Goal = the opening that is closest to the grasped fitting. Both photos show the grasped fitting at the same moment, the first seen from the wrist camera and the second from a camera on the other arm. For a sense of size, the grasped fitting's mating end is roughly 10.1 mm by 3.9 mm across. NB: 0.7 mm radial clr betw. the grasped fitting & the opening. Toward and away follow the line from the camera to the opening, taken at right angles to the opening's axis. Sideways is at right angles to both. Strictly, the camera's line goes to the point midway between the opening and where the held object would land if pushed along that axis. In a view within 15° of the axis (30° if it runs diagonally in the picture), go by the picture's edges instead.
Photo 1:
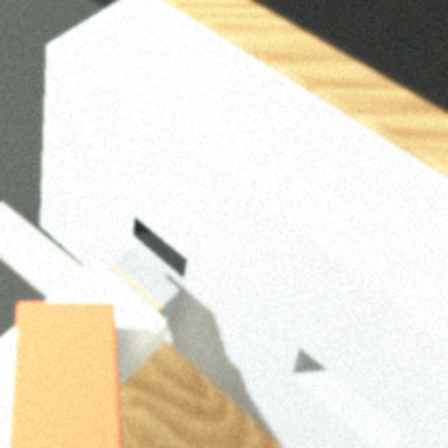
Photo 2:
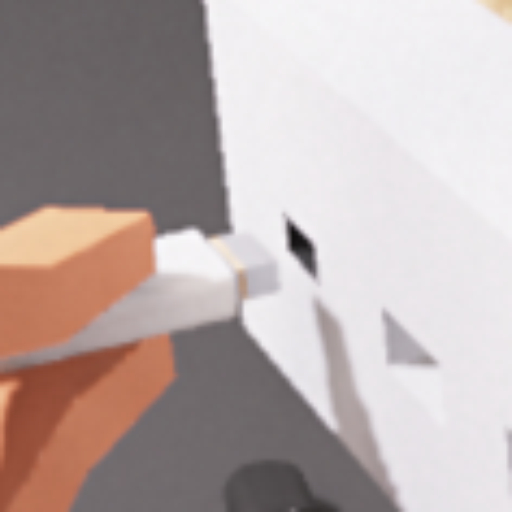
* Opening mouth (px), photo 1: [158, 246]
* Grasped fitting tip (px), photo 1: [153, 275]
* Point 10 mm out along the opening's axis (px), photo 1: [117, 284]
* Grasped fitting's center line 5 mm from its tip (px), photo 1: [132, 295]
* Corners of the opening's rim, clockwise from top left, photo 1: [134, 214], [188, 259], [184, 280], [131, 235]
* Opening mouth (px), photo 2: [301, 248]
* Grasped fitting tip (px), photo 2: [266, 260]
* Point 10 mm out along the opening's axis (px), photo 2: [217, 267]
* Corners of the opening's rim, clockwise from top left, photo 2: [282, 209], [316, 244], [320, 287], [286, 251]
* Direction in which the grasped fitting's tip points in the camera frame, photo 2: [0.92, -0.21, 0.33]
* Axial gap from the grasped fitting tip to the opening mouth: 5.2 mm
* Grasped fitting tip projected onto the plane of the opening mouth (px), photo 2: [310, 250]
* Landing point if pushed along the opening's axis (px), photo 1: [175, 256]

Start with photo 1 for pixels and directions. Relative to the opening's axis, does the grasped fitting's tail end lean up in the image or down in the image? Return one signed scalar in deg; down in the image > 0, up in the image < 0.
0

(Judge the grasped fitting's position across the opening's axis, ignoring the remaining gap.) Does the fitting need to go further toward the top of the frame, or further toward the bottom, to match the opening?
Further toward the top

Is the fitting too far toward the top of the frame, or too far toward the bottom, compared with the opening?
Too far toward the bottom

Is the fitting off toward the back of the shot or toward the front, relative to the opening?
Toward the front

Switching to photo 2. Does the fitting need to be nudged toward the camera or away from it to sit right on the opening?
Away from it

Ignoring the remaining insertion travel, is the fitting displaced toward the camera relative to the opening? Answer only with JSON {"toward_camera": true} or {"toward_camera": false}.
{"toward_camera": true}
